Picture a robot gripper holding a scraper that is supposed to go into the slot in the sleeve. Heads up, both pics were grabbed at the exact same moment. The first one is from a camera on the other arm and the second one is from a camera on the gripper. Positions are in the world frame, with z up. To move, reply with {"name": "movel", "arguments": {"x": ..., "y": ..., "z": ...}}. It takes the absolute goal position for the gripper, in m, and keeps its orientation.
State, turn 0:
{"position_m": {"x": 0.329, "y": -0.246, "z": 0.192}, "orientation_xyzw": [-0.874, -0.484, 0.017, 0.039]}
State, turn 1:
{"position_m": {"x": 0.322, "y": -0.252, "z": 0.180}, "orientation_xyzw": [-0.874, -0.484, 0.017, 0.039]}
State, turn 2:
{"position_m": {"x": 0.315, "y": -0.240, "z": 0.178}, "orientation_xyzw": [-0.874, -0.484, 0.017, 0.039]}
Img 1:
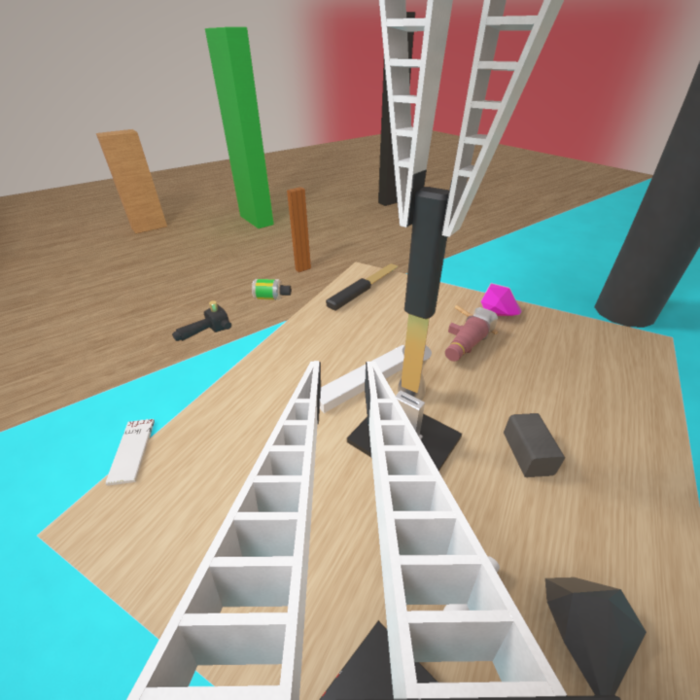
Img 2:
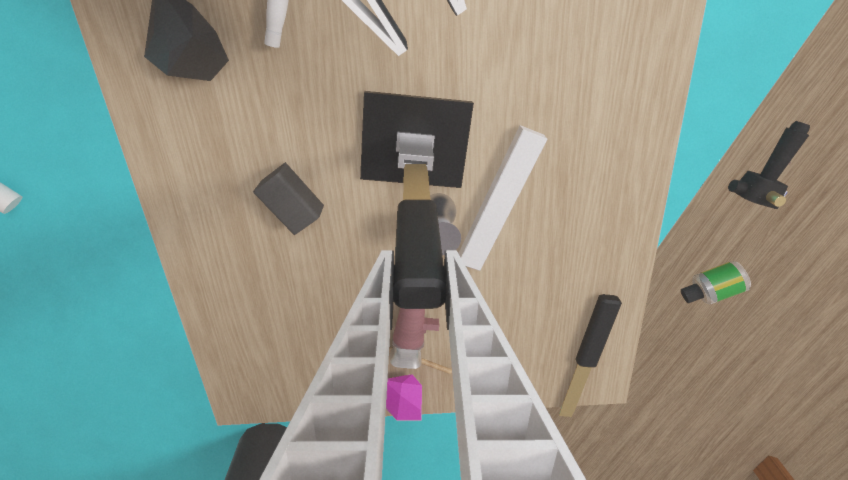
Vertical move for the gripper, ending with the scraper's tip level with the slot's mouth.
{"name": "movel", "arguments": {"x": 0.315, "y": -0.240, "z": 0.165}}
